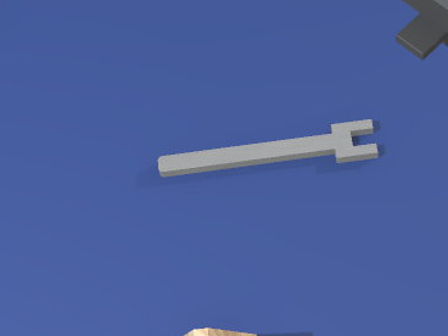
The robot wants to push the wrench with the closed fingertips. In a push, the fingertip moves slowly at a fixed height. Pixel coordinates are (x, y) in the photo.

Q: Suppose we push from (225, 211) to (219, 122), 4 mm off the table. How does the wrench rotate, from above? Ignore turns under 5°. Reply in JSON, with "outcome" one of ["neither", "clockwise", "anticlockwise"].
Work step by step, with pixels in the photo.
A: In the photo, it goes mostly up.
The center of mass is at (277, 151).
The push's line passes left of the center of mass.
Pushing up, left of the center of mass, turns it clockwise.
Answer: {"outcome": "clockwise"}
